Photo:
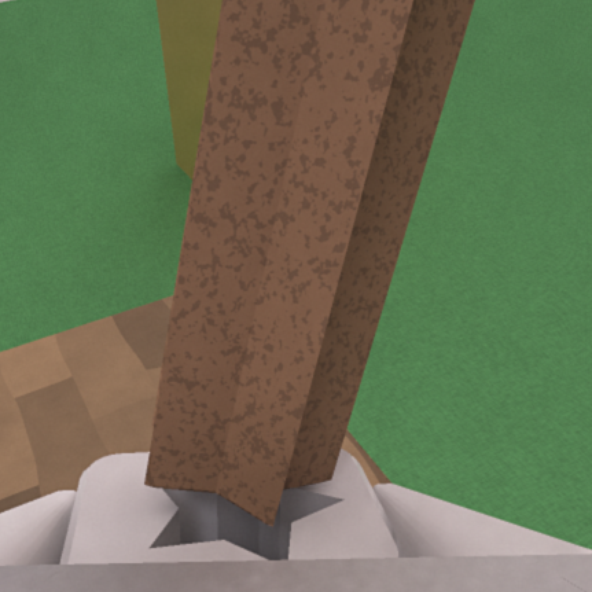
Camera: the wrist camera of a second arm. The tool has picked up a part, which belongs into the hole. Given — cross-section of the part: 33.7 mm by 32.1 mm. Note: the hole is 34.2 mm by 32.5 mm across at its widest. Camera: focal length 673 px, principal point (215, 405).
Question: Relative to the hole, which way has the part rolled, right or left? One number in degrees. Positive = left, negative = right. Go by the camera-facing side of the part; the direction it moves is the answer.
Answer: 1.9
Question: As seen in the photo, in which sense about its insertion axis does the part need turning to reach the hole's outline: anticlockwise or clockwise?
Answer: anticlockwise
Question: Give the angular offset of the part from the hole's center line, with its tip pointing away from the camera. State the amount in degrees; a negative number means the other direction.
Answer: -0.4
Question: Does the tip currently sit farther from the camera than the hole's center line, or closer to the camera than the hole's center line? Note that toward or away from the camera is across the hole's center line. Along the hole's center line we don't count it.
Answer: farther
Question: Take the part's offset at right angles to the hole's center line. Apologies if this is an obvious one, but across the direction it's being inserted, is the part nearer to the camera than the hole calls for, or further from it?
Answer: further
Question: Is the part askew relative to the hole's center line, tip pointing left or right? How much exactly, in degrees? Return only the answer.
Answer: left, 11.9 deg
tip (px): (230, 470)
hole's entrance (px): (238, 505)
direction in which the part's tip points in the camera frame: [-0.18, 0.90, 0.41]
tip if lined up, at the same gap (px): (237, 486)
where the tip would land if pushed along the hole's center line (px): (230, 488)
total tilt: 11.9 deg
